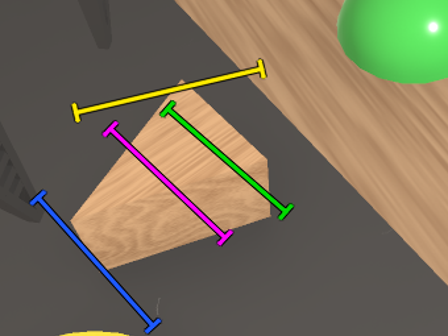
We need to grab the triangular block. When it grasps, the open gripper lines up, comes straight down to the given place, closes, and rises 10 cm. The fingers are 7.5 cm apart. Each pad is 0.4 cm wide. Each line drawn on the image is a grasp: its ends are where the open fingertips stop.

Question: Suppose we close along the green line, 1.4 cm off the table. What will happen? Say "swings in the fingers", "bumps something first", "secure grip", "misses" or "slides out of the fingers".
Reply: secure grip
